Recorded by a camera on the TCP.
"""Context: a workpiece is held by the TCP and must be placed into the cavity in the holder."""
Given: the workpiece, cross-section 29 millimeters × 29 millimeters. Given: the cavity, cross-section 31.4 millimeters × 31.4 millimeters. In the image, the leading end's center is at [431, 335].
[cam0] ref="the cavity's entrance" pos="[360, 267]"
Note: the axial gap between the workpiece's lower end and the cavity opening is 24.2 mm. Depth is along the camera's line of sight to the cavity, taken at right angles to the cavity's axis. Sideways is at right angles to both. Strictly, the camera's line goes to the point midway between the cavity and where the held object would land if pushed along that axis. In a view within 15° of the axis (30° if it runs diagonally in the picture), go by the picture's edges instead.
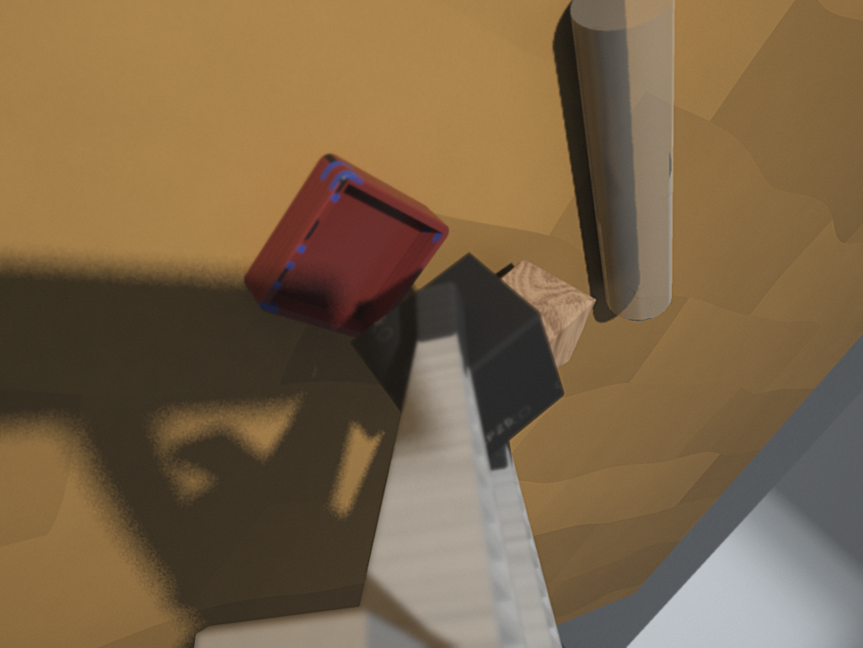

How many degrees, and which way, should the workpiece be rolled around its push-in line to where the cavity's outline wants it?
27° counterclockwise.

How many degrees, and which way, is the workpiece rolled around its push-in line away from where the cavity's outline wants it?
27° clockwise.

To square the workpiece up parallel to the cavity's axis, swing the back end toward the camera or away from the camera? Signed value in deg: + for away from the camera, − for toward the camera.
1

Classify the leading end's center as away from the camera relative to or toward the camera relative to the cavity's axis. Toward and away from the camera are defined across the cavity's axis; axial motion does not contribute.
Away

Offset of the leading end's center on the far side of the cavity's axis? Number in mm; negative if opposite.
4.7

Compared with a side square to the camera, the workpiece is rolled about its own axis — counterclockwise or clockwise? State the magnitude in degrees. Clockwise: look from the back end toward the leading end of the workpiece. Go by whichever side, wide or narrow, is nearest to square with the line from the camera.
9 deg clockwise

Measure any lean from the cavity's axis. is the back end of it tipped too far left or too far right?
right

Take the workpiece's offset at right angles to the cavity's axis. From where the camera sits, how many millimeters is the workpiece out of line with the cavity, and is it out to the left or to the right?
2.0 mm, to the right

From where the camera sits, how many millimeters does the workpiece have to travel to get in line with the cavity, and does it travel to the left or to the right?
2.0 mm, to the left
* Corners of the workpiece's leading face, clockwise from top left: [353, 339], [464, 255], [496, 332], [401, 407]
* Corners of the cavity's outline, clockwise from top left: [348, 183], [443, 233], [370, 335], [268, 304]
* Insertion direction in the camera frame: [-0.53, -0.59, 0.61]
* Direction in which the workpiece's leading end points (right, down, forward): [-0.55, -0.56, 0.62]
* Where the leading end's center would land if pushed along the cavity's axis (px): [376, 272]
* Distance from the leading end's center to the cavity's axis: 5.1 mm
